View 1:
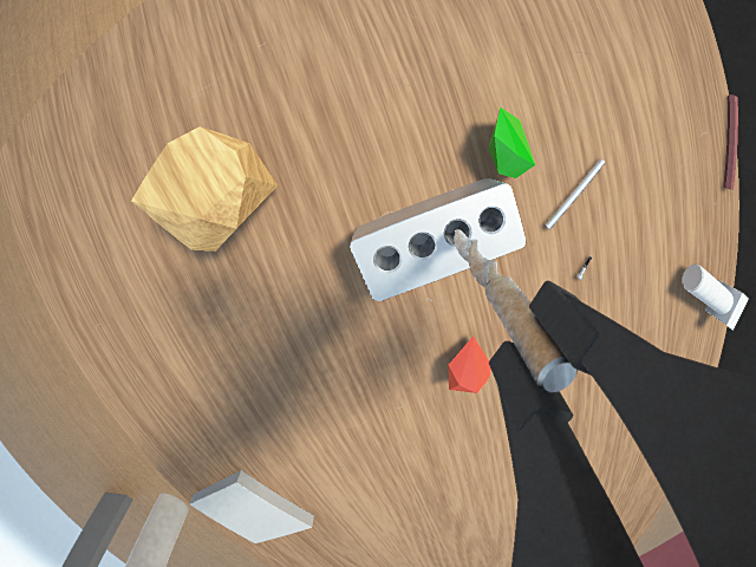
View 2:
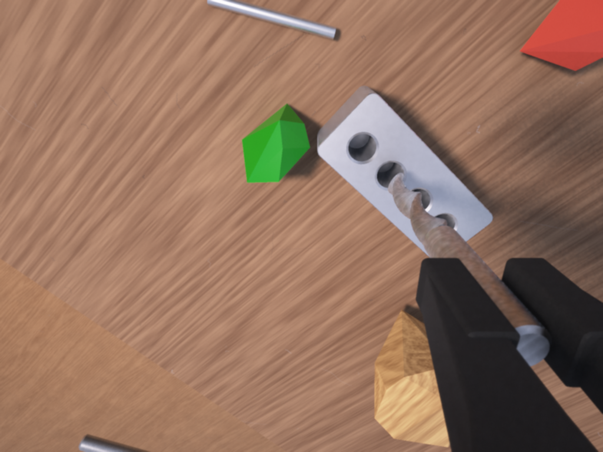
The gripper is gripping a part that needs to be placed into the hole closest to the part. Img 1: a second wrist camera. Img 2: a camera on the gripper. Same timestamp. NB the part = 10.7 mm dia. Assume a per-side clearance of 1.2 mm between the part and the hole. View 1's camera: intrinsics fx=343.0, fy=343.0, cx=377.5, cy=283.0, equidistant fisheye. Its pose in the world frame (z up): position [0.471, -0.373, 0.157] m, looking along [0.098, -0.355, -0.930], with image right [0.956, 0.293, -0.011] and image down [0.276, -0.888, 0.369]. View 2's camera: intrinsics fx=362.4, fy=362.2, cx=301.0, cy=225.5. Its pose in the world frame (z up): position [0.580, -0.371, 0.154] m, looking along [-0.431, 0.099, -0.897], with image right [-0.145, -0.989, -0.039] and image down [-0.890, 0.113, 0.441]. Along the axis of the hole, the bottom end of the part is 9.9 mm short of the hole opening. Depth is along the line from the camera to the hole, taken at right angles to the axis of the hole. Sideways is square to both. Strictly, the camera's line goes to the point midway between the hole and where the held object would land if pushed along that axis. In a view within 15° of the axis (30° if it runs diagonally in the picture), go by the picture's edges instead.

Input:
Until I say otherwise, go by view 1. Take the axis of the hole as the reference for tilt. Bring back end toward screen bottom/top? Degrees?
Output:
Toward screen top, 3°

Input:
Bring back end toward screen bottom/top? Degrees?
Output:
Toward screen top, 3°

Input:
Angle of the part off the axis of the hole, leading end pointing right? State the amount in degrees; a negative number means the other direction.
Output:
-1

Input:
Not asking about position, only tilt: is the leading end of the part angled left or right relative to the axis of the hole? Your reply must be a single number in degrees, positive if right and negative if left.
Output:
-1
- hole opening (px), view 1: (458, 232)
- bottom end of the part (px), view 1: (461, 238)
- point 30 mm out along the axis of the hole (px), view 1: (472, 248)
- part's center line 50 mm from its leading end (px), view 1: (492, 279)
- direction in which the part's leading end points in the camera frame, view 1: [0.00, -0.41, 0.91]
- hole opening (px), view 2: (390, 176)
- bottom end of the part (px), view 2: (395, 182)
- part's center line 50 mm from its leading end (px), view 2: (431, 229)
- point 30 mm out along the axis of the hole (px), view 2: (404, 199)
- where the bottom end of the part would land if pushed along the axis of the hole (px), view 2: (391, 176)
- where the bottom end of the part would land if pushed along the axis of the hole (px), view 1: (457, 233)

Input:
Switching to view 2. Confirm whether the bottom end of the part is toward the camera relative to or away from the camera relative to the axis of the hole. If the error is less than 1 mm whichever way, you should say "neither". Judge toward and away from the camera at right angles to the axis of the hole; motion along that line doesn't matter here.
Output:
neither
